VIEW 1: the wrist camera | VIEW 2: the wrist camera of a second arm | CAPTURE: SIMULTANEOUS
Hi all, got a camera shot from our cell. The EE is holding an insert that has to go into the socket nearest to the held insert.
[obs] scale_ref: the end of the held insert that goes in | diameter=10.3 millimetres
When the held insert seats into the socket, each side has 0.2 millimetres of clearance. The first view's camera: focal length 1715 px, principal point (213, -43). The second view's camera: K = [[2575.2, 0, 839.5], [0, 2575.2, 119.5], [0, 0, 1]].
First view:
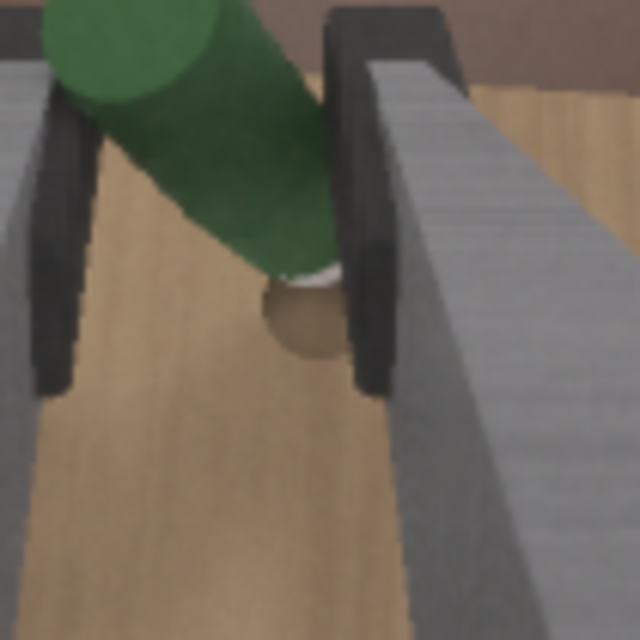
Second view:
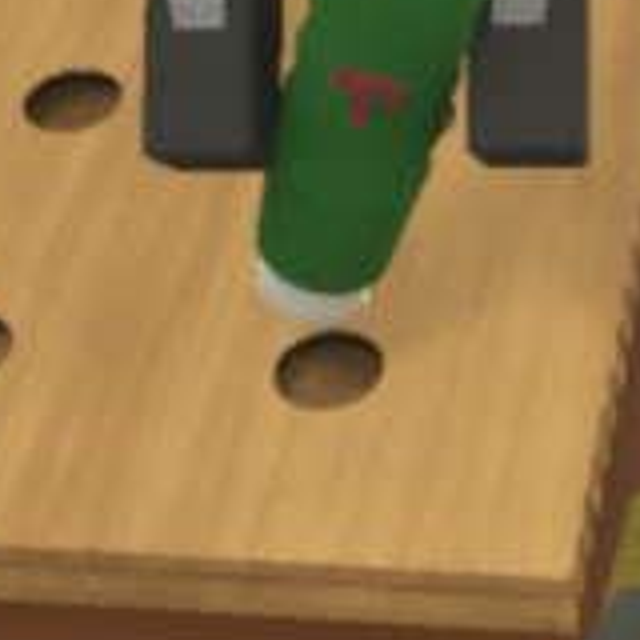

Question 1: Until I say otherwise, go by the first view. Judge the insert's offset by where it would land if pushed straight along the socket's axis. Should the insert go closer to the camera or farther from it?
Closer
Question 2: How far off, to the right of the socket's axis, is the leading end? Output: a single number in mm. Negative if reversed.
-1.1
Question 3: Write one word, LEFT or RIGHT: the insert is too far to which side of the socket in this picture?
LEFT
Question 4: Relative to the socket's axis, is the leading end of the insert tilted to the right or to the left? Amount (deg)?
Right, 19°
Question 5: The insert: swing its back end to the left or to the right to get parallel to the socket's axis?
Right
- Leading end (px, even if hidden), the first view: (316, 232)
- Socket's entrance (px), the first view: (318, 304)
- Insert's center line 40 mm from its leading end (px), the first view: (149, 36)
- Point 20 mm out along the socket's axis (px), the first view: (327, 242)
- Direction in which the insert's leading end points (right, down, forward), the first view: [0.34, 0.47, 0.82]
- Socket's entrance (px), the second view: (328, 369)
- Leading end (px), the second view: (311, 283)
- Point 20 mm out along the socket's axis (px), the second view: (300, 217)
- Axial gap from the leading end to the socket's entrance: 14.2 mm
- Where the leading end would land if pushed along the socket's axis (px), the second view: (331, 390)
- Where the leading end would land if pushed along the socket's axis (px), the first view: (310, 277)
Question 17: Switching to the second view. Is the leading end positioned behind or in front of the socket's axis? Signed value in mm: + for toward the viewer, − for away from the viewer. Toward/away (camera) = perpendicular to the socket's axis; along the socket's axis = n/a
2.8
